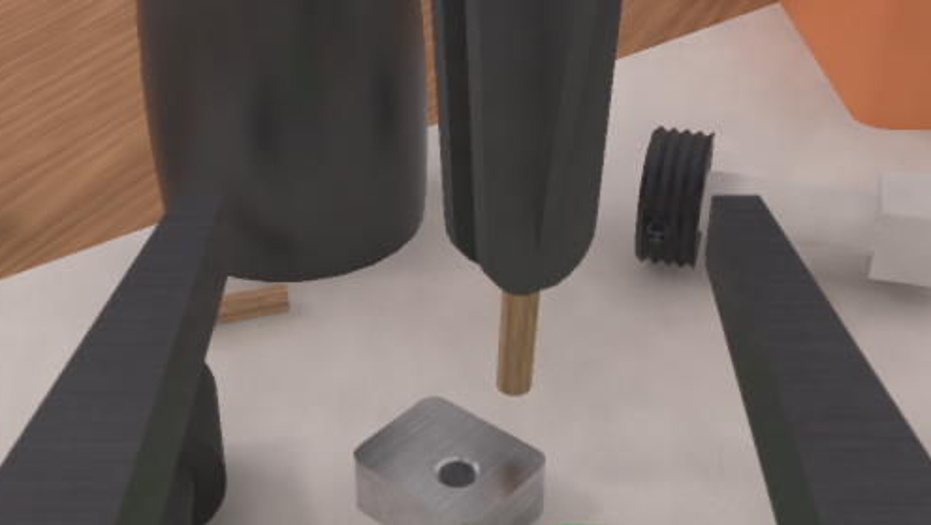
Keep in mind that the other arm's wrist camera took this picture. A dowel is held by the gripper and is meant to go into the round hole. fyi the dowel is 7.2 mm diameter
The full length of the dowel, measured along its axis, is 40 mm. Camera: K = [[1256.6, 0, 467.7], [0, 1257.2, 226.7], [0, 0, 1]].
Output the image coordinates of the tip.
(513,383)
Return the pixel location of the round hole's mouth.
(457,471)
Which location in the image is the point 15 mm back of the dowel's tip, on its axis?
(518,327)
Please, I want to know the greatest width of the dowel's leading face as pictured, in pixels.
36
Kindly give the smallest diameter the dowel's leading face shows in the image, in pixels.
24
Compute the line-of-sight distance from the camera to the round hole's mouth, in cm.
25.3 cm
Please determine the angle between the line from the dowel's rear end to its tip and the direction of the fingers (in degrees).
5
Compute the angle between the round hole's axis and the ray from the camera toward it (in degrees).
48
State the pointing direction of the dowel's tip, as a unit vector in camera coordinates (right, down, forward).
[-0.04, 0.81, 0.59]
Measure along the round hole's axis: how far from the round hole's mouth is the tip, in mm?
11.5 mm
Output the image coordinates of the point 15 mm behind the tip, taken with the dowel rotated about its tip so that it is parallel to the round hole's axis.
(515,323)
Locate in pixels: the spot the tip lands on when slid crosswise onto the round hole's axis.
(457,426)
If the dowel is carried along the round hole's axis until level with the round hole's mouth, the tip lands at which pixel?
(512,427)
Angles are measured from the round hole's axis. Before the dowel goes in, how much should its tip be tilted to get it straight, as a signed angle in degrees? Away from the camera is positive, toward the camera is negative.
-5°
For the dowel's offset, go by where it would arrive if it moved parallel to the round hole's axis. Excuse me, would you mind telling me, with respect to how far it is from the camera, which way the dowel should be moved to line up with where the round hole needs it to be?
Nearer the camera
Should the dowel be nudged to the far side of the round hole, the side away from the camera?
No
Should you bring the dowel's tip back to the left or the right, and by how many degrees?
The right, 2°
